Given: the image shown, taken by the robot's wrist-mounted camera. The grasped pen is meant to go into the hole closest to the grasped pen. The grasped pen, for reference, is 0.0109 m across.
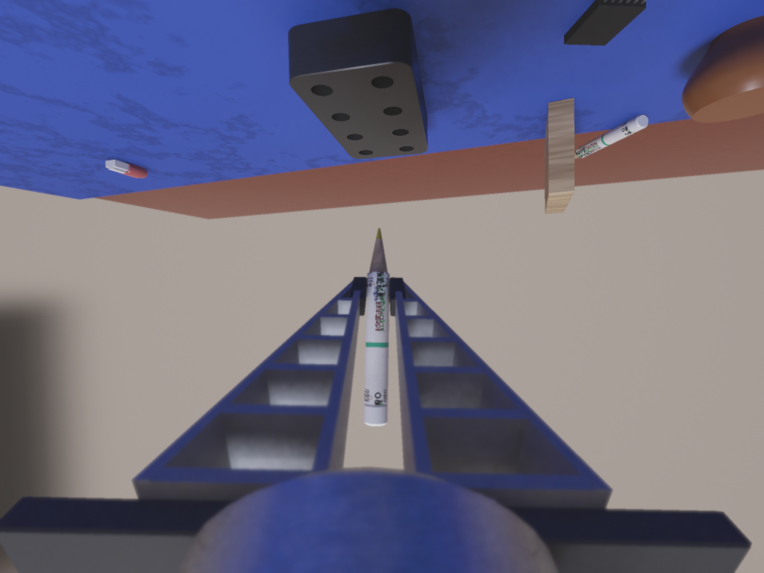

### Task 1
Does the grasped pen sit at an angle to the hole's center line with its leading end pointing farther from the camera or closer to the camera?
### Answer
Farther
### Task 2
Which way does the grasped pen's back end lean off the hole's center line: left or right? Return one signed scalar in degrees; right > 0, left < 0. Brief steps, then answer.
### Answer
Leading end at (379, 228)
50 mm back along its center line: (377, 330)
If it were straight, that would be at (381, 329)
The difference has a component of 3.6 px left
At about 2.06 px/mm, that's 3.6 / 2.06 = 1.7 mm
Its back end leans asin(1.7 / 50) = 2° that way, so its leading end points right
Answer: -2
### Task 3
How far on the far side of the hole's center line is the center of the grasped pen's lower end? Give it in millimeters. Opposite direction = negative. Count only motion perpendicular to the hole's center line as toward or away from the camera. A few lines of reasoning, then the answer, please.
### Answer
Leading end at (379, 228), hole at (382, 82)
Gap along the axis ≈ 73.4 mm
Pushed straight in, it lands at (376, 77)
Its miss has a component of 5.1 px closer to the camera
Scale that way ≈ 1.11 px/mm
Offset = 5.1 / 1.11 = 4.6 mm
Answer: -4.6
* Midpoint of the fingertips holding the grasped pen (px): (378, 284)
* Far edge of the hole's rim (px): (382, 88)
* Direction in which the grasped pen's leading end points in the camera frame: [0.02, -0.99, 0.14]
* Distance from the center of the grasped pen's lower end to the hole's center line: 5.5 mm
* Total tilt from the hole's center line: 10 degrees
